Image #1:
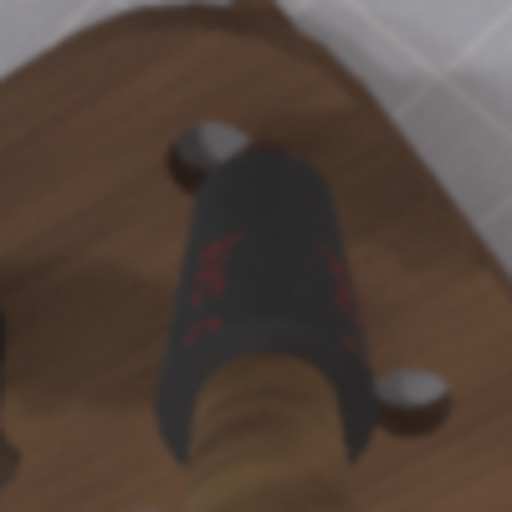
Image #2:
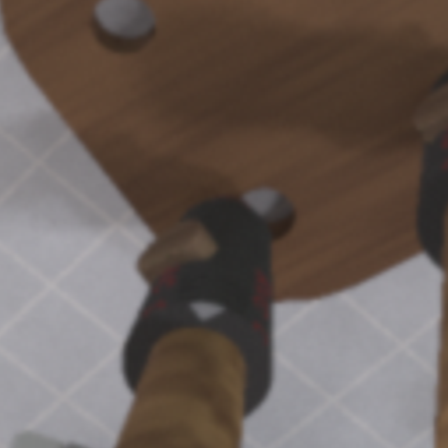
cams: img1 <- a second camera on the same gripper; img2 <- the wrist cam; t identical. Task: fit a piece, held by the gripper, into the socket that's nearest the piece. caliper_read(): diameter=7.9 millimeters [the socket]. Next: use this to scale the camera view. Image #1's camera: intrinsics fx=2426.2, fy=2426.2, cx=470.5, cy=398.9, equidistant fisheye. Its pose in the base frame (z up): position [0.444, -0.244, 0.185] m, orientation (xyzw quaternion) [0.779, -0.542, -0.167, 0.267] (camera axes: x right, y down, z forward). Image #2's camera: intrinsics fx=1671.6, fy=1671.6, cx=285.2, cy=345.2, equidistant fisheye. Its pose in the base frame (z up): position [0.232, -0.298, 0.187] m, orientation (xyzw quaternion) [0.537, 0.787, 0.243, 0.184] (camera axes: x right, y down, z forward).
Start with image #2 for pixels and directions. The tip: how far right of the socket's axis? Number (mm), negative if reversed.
-5

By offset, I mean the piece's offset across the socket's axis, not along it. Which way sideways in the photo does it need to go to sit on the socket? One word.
right

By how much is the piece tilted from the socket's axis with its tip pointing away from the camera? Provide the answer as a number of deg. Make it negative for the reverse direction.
1

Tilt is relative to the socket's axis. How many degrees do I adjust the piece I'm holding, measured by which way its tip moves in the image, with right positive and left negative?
-3°

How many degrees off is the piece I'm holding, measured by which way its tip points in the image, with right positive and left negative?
3°
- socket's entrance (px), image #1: (212, 162)
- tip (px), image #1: (263, 175)
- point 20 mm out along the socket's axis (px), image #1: (197, 292)
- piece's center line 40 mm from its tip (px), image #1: (267, 470)
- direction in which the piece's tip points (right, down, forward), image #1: [-0.08, -0.61, 0.79]
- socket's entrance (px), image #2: (264, 216)
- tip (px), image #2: (228, 218)
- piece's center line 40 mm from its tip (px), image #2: (188, 406)
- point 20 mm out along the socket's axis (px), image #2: (257, 304)
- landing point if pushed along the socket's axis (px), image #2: (229, 212)
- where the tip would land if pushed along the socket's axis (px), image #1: (264, 166)

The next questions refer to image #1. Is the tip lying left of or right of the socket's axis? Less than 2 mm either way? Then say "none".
right

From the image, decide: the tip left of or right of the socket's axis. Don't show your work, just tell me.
right
